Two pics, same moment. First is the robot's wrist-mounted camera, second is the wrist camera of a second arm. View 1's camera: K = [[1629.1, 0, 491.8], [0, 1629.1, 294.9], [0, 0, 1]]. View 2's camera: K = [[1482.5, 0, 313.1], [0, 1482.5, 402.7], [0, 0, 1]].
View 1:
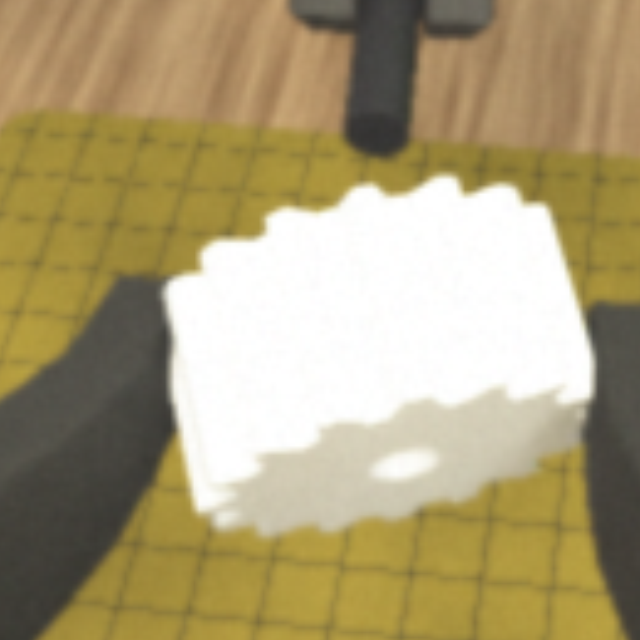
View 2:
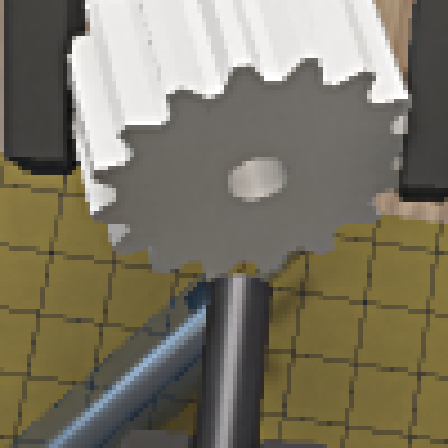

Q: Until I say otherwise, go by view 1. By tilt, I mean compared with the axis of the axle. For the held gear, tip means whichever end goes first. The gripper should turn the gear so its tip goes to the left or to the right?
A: So the tip goes to the right.

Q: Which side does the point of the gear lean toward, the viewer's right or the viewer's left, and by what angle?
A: The viewer's left, 19°

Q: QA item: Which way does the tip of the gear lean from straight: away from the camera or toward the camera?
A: The tip leans 10° toward the camera.

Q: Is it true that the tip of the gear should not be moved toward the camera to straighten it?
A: Yes

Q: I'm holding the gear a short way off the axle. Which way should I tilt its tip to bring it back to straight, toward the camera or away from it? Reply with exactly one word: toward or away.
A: away

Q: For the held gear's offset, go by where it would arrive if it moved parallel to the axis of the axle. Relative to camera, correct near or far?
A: Near

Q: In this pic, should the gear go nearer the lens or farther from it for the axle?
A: Nearer
